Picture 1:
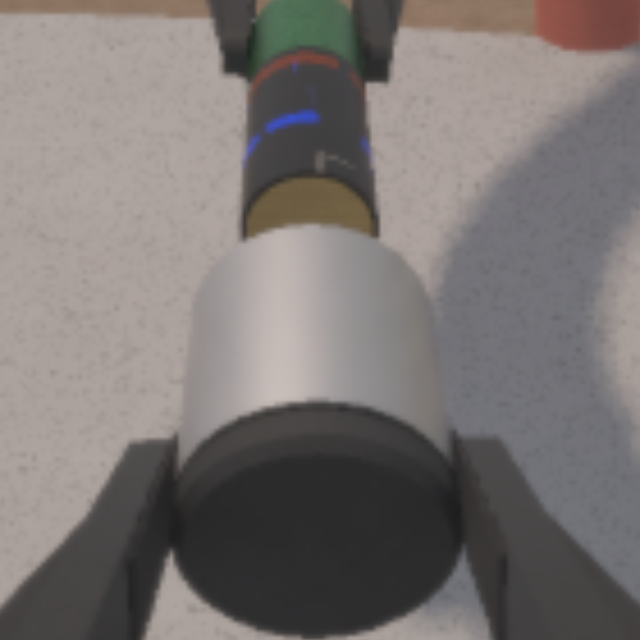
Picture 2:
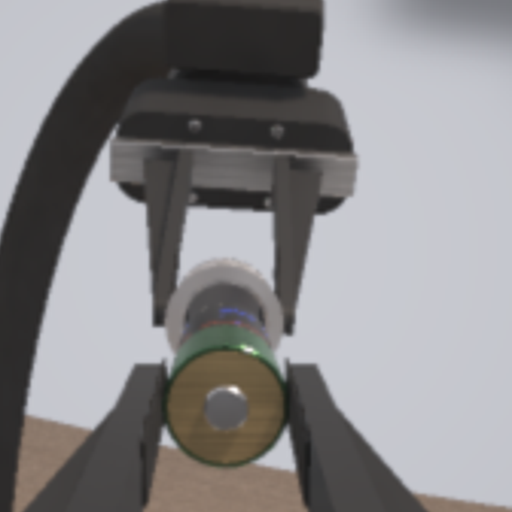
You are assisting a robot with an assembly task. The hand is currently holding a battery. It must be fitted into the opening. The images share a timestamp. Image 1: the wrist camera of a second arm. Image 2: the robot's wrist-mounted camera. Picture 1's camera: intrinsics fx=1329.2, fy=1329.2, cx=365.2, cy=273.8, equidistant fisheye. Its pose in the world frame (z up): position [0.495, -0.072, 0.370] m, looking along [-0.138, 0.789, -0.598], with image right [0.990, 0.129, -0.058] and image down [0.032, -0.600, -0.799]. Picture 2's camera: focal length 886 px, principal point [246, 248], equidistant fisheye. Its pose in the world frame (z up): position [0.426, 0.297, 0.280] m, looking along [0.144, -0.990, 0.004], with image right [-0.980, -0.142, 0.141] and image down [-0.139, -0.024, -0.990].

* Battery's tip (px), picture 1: [309, 232]
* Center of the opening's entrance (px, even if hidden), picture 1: [311, 327]
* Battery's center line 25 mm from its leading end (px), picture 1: [307, 150]
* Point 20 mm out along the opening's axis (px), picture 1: [309, 244]
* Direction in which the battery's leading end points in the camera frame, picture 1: [0.05, 0.57, -0.82]
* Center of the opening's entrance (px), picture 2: [224, 324]
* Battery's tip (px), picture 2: [224, 345]
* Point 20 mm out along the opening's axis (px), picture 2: [224, 333]
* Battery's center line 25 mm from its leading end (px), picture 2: [224, 362]
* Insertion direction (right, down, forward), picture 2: [-0.03, -0.04, 1.00]
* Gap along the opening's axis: 26.4 mm
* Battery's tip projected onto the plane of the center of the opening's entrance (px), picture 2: [223, 331]
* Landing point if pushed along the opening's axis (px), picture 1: [311, 339]

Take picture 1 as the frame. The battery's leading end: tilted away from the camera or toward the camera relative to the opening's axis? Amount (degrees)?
0°

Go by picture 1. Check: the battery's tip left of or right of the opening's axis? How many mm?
0.0 mm

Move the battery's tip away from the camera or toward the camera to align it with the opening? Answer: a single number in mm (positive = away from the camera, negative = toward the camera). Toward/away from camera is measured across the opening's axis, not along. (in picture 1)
-2.0
